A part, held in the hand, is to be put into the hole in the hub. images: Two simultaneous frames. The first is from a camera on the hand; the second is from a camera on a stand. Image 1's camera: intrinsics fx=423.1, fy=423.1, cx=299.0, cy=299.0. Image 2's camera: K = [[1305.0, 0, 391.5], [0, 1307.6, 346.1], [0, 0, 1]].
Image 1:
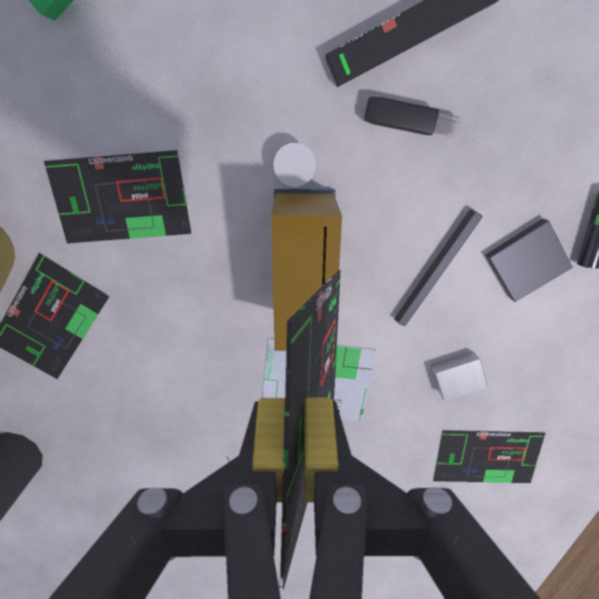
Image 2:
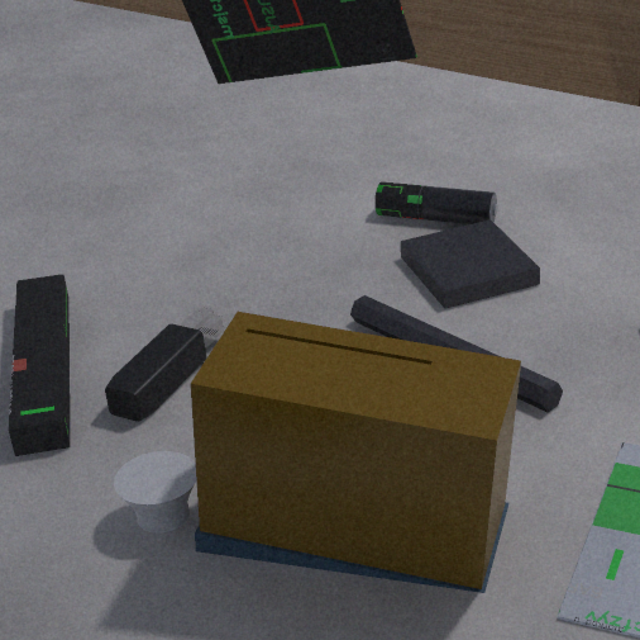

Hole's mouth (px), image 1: (323, 273)
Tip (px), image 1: (336, 340)
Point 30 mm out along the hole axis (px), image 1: (327, 297)
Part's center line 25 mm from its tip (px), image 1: (327, 360)
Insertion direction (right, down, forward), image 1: [-0.01, -0.44, 0.90]
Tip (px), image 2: (315, 71)
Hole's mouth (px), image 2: (337, 346)
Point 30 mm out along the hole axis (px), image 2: (339, 255)
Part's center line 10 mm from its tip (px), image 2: (302, 36)
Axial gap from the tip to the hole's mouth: 82 mm
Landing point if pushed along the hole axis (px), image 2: (314, 342)
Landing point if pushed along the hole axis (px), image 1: (323, 262)

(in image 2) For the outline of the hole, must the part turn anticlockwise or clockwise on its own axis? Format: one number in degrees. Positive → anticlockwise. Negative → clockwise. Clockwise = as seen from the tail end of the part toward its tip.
0.0

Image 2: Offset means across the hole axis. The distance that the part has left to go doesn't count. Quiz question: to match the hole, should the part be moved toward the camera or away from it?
Toward it

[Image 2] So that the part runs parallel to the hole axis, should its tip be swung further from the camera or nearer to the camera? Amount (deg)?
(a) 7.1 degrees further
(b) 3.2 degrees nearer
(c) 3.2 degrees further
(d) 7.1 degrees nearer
d

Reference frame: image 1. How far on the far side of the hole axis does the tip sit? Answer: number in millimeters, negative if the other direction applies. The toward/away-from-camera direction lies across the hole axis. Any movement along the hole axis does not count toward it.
-7

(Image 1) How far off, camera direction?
7 mm too close to the camera.
